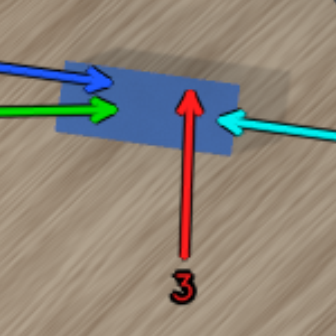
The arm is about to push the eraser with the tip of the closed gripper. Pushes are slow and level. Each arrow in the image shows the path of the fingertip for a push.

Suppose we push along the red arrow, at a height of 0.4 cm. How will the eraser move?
It slides, and turns counterclockwise by about 45° (seen from above).
